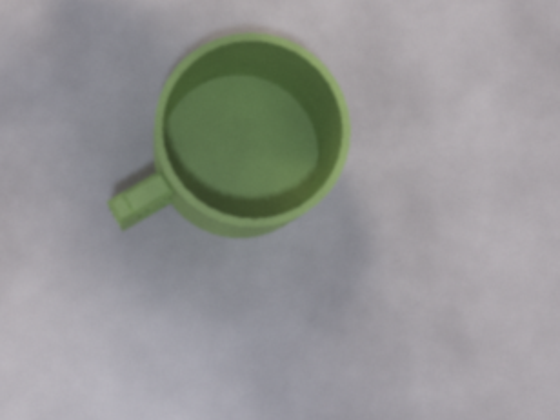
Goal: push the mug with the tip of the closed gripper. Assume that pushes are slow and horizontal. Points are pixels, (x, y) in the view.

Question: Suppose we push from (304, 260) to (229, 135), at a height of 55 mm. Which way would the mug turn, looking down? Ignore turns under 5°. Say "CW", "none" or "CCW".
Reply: none
